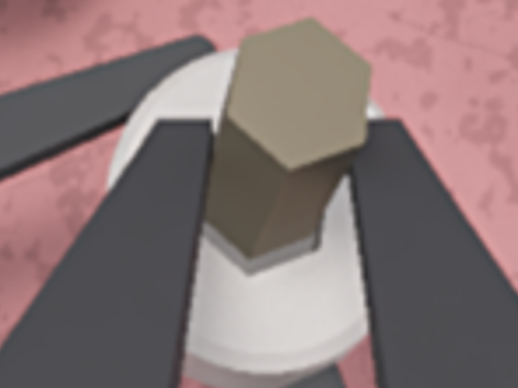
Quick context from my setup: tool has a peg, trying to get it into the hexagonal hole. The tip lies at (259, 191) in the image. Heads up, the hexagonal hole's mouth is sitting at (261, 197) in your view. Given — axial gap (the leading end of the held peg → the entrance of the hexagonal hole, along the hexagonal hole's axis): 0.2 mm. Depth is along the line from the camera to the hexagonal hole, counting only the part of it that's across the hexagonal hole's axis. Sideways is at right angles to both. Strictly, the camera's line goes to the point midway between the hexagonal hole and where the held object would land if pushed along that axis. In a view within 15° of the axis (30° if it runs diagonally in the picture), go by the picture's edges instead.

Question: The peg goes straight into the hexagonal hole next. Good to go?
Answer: Yes. It's lined up and straight, so push it straight in.
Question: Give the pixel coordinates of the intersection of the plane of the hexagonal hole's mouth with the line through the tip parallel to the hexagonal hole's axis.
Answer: (259, 192)
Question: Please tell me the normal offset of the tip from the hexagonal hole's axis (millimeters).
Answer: 0.7 mm
